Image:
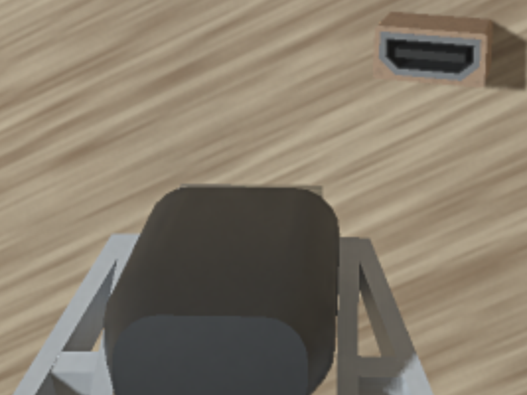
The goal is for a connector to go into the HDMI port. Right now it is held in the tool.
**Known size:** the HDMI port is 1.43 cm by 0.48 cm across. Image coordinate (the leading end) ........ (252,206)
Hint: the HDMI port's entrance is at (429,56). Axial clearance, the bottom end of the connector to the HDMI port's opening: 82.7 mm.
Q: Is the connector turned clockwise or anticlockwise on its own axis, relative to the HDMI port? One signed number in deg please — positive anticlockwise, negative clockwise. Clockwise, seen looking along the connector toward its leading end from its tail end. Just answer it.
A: 2

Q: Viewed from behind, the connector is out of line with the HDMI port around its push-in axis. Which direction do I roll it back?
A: Clockwise

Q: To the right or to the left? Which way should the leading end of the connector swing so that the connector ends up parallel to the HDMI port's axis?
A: Right

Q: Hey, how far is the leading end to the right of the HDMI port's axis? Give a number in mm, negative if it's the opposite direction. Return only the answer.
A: -8.0

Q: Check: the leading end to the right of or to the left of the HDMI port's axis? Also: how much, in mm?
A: 8.0 mm left

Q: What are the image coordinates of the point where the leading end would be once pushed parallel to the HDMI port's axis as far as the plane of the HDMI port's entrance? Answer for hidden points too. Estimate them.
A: (379,51)

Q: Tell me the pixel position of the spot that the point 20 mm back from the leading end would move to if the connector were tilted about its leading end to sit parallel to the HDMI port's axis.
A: (191,279)
